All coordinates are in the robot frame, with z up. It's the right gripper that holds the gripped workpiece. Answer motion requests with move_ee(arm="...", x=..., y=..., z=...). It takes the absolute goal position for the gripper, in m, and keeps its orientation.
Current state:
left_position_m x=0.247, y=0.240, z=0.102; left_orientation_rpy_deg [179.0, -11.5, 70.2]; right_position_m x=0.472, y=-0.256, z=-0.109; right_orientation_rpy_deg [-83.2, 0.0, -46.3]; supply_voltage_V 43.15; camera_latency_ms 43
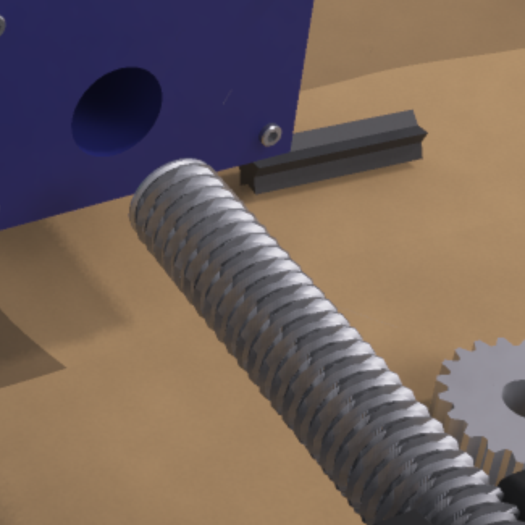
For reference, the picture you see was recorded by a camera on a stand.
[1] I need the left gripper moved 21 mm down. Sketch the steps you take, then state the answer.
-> Now at x=0.247, y=0.240, z=0.102
Move by x=0.000, y=0.000, z=-0.021
x: 0.247 + 0.000 = 0.247
y: 0.240 + 0.000 = 0.240
z: 0.102 - 0.021 = 0.081
=> move_ee(arm="left", x=0.247, y=0.240, z=0.081)
